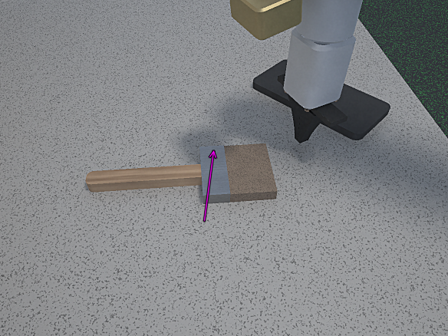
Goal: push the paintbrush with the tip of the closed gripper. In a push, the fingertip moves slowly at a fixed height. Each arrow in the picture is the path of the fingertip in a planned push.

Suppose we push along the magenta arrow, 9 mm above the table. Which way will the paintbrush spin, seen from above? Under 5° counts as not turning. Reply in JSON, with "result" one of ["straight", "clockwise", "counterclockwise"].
{"result": "counterclockwise"}
